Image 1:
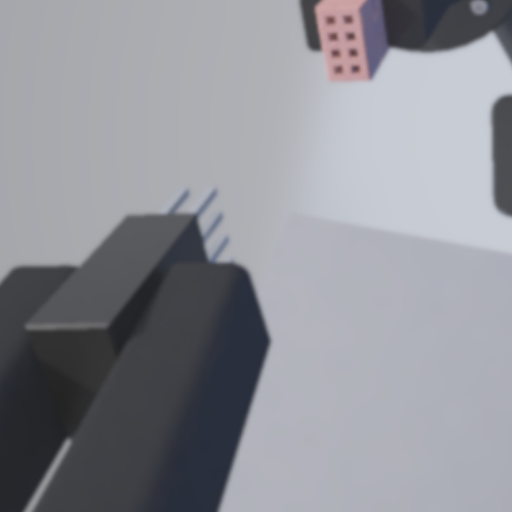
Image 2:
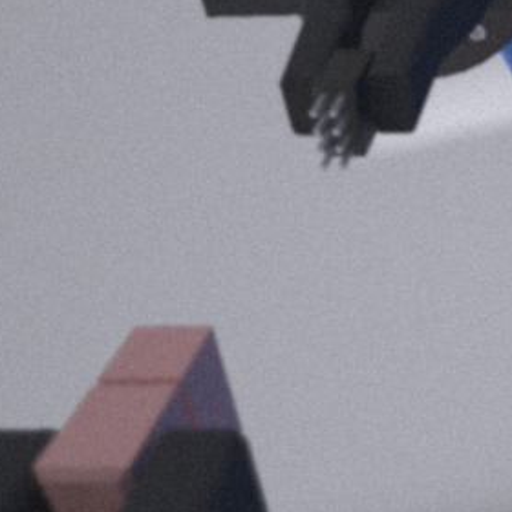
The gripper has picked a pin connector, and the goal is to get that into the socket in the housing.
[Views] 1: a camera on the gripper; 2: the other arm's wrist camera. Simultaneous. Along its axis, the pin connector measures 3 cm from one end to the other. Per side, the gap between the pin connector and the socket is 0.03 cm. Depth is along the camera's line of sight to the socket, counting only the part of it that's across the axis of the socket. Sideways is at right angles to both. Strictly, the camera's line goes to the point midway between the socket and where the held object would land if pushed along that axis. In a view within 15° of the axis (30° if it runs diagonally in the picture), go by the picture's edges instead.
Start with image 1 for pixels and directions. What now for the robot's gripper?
It's lined up and straight, so push it straight in.
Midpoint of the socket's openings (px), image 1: [343, 45]
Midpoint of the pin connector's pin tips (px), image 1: [208, 226]
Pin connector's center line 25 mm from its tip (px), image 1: [111, 356]
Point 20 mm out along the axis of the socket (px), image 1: [316, 83]
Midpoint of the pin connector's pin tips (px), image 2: [327, 141]
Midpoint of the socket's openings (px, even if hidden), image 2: [192, 378]
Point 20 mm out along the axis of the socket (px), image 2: [245, 286]
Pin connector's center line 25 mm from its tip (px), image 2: [356, 91]
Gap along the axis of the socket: 68.8 mm
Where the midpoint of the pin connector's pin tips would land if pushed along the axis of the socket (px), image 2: [189, 378]
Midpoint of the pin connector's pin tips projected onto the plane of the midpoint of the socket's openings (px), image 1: [342, 45]
